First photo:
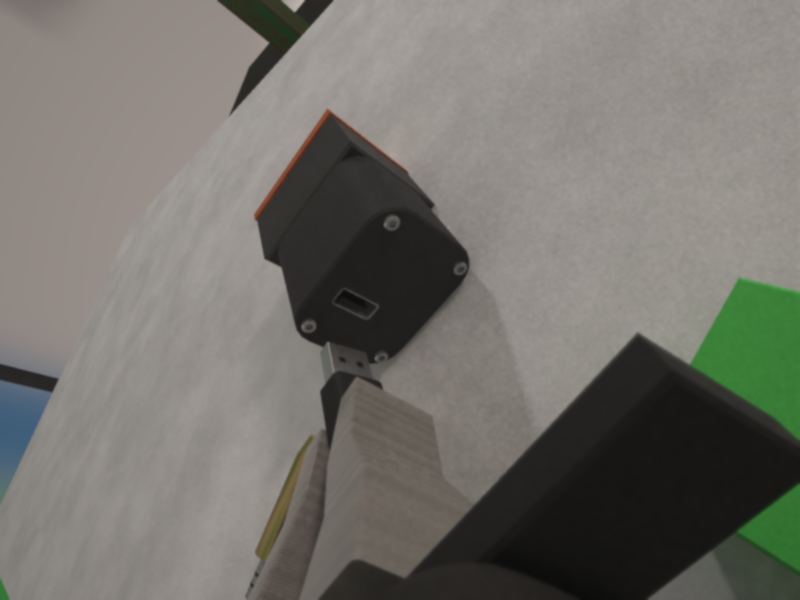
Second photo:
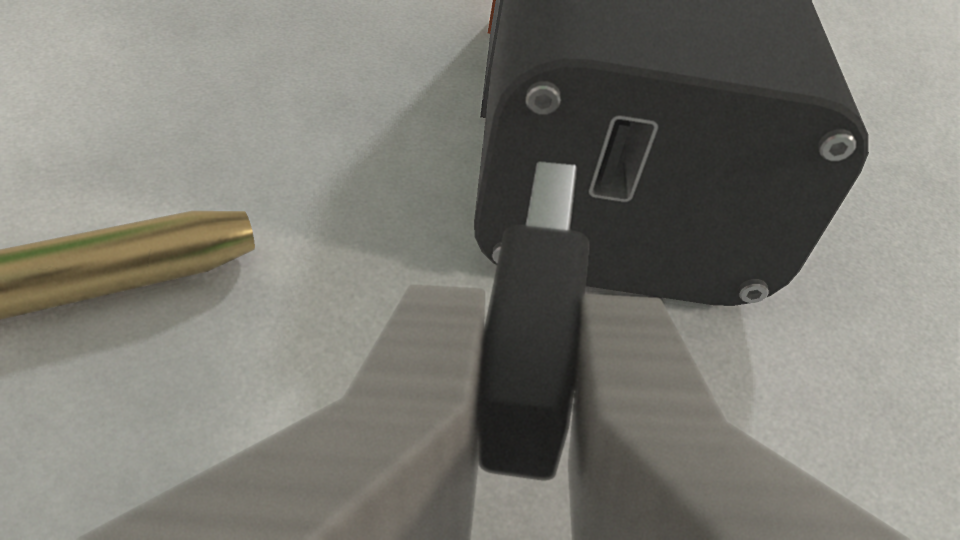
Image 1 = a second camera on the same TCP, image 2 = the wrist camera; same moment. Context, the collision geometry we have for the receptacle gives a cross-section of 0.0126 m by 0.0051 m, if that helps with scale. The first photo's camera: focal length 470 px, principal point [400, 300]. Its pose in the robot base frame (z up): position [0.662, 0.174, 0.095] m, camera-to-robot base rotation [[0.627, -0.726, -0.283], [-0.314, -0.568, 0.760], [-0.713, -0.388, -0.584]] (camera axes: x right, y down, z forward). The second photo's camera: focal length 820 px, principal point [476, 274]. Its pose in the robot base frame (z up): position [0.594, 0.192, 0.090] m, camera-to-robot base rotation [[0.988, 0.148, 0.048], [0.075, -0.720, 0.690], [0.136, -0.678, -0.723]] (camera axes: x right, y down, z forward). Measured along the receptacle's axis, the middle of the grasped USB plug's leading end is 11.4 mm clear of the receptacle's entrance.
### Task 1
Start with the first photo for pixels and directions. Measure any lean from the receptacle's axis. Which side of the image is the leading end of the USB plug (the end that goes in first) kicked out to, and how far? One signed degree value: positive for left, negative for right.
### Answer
-5°

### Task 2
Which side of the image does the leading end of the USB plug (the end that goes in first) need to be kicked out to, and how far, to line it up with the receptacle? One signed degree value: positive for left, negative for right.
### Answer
5°

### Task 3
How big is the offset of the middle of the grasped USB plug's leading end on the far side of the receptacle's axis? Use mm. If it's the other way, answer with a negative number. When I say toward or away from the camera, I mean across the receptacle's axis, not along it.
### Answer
5

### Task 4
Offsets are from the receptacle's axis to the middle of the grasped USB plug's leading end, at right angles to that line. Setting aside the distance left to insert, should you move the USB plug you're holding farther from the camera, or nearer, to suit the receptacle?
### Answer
Nearer
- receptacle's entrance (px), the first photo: [355, 304]
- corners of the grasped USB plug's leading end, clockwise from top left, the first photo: [327, 340], [366, 352], [358, 363], [319, 352]
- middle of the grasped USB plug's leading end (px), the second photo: [553, 203]
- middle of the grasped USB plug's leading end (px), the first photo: [343, 352]
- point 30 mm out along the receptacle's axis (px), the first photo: [387, 378]
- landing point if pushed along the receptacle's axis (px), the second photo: [554, 144]
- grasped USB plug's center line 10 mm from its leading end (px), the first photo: [349, 380]
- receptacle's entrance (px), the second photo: [622, 160]

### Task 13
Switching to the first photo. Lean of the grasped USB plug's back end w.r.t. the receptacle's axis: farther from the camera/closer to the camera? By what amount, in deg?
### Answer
farther, 2°

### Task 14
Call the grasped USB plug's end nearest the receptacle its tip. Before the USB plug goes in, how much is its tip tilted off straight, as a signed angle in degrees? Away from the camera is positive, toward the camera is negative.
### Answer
-2°
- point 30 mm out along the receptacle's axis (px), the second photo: [635, 340]
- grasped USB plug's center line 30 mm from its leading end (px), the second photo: [524, 407]
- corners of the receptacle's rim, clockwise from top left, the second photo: [615, 117], [655, 124], [628, 199], [591, 194]

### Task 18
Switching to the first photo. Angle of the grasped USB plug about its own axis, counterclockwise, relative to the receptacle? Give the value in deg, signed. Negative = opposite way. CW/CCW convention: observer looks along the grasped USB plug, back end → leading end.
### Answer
8
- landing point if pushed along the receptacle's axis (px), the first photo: [334, 326]

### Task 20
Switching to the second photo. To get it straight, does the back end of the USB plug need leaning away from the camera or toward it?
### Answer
Away from the camera

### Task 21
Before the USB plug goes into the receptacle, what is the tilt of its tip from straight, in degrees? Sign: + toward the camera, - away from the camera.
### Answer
-2°
